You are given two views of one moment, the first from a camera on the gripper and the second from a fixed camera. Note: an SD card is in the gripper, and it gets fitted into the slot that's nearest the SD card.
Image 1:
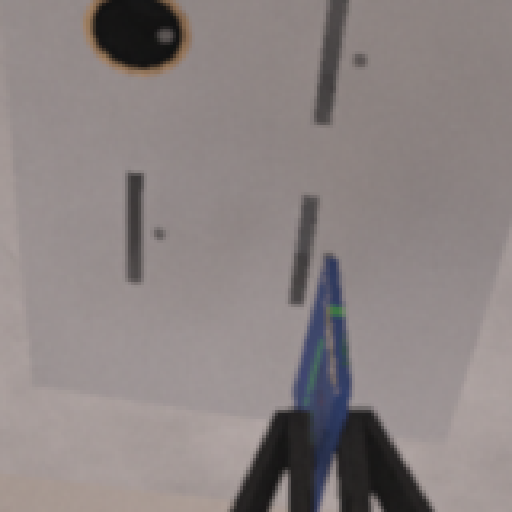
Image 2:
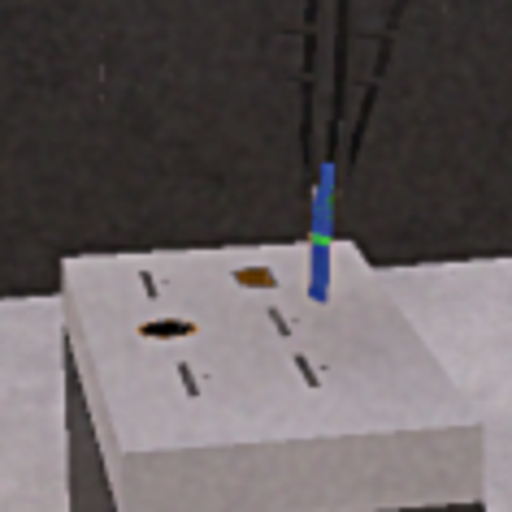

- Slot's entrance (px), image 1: (303, 253)
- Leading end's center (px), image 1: (315, 324)
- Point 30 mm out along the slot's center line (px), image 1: (283, 397)
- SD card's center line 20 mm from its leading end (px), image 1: (320, 406)
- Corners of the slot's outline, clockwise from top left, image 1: (302, 195), (319, 197), (303, 306), (288, 304)
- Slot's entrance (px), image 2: (306, 370)
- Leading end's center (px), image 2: (317, 300)
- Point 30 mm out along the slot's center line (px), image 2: (305, 247)
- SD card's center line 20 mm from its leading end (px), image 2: (321, 214)
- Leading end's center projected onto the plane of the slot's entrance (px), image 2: (318, 367)
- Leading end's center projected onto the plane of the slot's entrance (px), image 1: (324, 248)
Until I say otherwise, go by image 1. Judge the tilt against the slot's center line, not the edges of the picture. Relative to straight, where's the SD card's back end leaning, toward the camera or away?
It's leaning toward the camera.
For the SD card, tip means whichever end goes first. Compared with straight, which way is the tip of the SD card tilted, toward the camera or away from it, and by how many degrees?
Away from the camera, 14°
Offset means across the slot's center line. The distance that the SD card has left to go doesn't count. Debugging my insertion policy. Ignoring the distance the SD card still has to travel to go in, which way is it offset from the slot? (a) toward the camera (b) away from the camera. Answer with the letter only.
a
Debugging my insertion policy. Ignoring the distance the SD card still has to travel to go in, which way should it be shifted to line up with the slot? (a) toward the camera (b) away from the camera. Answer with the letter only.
b
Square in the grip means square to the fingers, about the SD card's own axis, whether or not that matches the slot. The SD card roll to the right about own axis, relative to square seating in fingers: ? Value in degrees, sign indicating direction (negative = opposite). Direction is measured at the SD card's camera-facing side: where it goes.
10
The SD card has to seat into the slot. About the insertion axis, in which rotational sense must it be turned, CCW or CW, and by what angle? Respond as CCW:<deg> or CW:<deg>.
CCW:5
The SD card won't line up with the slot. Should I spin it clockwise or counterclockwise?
Spin it 5° counterclockwise.
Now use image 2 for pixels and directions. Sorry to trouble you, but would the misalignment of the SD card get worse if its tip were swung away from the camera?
No
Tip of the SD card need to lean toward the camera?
No
